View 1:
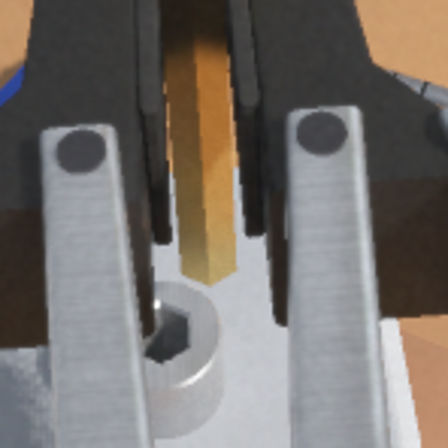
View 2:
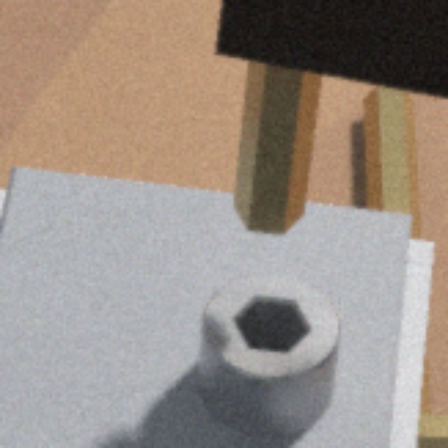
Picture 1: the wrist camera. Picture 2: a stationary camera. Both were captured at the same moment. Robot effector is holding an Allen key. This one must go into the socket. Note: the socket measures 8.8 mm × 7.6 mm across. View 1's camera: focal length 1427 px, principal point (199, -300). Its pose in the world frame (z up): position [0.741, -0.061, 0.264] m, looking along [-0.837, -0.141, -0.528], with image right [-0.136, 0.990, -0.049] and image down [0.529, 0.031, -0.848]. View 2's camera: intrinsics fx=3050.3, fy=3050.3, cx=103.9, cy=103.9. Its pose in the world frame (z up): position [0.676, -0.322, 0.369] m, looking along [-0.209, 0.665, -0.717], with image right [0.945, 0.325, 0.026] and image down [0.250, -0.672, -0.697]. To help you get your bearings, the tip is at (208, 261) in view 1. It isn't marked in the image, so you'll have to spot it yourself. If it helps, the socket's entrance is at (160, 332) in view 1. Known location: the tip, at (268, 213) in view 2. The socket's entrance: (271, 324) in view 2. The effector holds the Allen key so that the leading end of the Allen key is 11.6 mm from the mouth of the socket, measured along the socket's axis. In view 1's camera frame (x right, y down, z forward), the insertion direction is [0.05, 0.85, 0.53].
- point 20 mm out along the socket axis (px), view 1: (150, 236)
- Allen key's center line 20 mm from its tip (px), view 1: (201, 160)
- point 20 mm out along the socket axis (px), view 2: (283, 211)
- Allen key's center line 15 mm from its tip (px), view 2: (278, 125)
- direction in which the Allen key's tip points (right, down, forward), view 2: [-0.04, 0.70, 0.71]
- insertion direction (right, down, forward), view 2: [-0.03, 0.70, 0.72]
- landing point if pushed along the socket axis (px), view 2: (262, 277)
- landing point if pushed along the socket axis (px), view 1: (212, 315)
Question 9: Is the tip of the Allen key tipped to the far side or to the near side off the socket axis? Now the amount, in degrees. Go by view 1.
1 degree to the far side
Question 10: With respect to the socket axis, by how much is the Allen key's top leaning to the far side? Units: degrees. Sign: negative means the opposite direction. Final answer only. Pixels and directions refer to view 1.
-1
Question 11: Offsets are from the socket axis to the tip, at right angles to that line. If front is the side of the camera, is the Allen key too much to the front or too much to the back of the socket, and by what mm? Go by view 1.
Too much to the back, 2 mm.
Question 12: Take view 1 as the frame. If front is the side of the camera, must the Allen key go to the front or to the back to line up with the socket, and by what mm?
To the front, 2 mm.
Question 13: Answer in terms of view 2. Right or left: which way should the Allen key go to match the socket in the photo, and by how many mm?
Right, 2 mm
